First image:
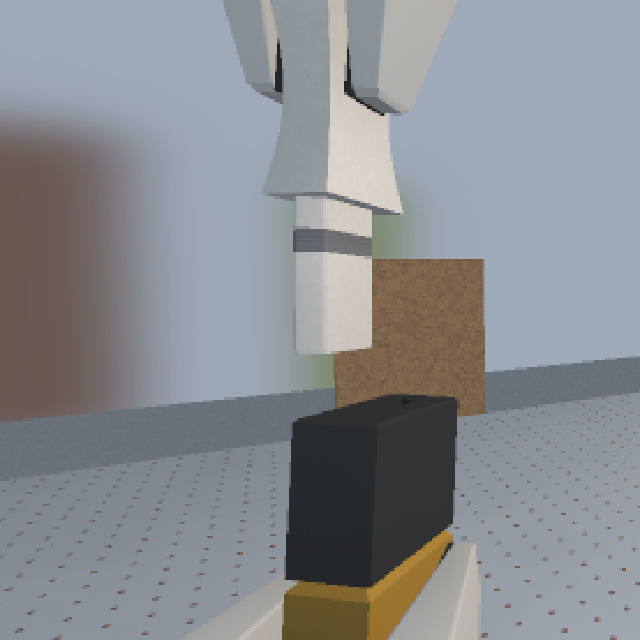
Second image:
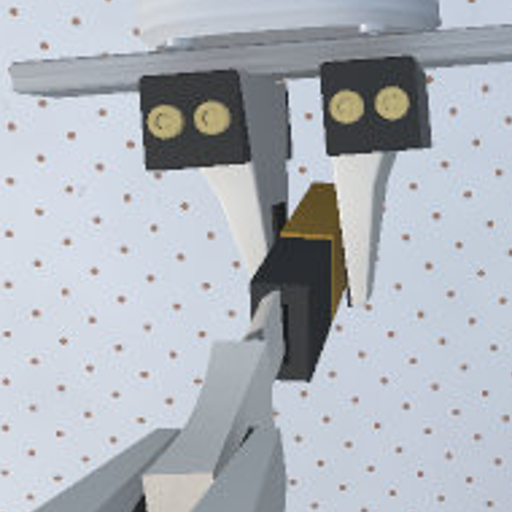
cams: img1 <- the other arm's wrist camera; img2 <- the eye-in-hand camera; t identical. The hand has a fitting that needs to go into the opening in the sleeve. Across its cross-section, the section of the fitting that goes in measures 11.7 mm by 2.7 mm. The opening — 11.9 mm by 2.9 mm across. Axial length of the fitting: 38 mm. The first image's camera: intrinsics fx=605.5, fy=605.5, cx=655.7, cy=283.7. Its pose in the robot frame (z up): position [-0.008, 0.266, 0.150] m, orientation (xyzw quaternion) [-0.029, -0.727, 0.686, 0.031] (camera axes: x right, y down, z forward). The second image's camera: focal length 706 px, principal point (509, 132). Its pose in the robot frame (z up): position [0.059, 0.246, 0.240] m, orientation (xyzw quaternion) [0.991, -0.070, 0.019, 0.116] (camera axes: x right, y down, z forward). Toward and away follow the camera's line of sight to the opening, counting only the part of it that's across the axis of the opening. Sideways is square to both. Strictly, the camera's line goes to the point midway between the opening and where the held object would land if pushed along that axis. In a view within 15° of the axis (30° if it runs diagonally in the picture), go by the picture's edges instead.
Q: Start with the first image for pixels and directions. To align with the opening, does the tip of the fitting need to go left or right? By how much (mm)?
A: 5 mm right
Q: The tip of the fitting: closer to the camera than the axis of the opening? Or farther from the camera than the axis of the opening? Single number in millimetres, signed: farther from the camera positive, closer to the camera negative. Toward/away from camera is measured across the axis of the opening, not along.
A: -6
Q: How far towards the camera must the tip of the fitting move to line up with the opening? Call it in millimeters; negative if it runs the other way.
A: -6
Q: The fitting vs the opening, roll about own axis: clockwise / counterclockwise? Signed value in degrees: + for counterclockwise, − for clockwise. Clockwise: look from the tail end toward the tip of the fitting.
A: 3
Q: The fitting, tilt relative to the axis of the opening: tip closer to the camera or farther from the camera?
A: closer
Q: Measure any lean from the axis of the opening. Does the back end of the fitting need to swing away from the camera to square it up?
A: No
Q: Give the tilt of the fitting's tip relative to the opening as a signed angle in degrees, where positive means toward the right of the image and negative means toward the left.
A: +2°
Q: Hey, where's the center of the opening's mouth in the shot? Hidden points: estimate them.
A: (385, 406)
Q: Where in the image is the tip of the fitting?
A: (340, 350)
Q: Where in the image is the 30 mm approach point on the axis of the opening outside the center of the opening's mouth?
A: (396, 162)
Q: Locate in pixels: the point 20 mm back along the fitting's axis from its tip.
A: (340, 170)
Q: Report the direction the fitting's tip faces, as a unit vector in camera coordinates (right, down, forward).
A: [0.02, 1.00, -0.03]
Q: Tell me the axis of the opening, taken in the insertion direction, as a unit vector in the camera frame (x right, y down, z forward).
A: [-0.04, 1.00, -0.02]
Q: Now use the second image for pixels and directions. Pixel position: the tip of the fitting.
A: (273, 321)
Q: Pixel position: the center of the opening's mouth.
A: (280, 334)
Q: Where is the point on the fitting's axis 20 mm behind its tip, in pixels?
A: (236, 410)
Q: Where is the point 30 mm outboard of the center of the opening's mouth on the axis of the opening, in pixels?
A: (214, 472)
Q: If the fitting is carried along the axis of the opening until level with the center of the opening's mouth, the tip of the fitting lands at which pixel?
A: (286, 296)
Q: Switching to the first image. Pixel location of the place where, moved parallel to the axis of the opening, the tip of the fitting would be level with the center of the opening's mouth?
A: (336, 417)
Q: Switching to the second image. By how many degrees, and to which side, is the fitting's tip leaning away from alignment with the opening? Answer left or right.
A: 3 degrees, left
